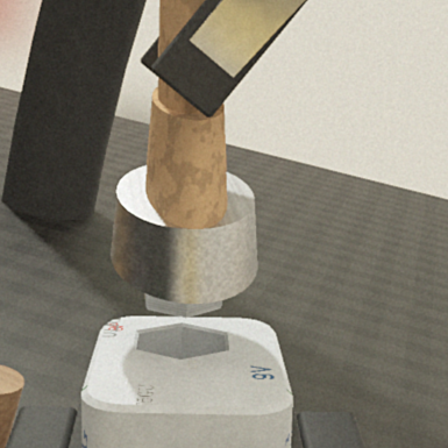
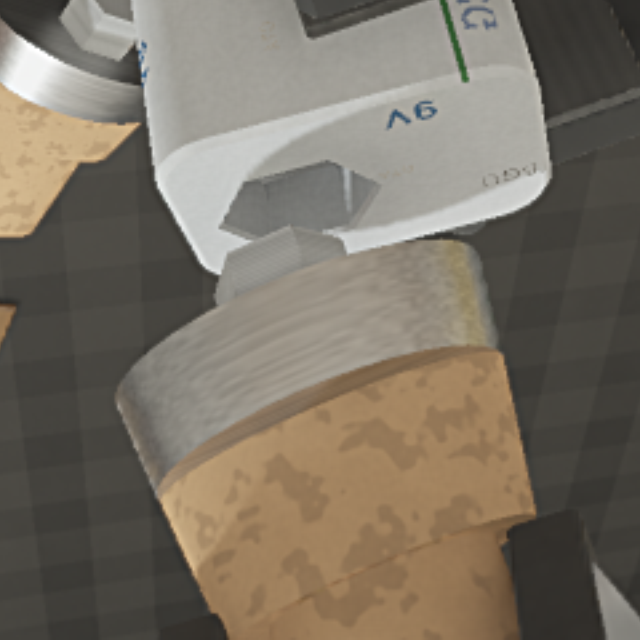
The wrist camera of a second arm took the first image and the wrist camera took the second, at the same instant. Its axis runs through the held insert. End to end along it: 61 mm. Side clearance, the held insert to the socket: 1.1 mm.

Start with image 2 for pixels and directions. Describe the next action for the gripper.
Tilt the held insert's tail end 7° left, pivoting on its tip. Twist it 6° clockwise, as seen from its tail end. Move the held insert 3.7 mm right. Then slide it straight in.
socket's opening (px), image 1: (181, 339)
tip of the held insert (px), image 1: (182, 300)
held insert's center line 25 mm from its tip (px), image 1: (185, 164)
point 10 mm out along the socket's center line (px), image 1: (182, 284)
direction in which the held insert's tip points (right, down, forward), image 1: [-0.02, 0.95, 0.31]
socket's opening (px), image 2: (300, 206)
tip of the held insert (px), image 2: (276, 263)
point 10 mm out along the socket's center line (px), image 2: (316, 286)
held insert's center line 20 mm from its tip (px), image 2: (331, 428)
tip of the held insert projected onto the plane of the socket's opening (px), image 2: (267, 215)
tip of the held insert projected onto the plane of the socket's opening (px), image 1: (181, 332)

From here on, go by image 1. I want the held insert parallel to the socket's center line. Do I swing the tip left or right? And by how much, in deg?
1° right

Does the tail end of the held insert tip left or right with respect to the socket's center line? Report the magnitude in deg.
1° right
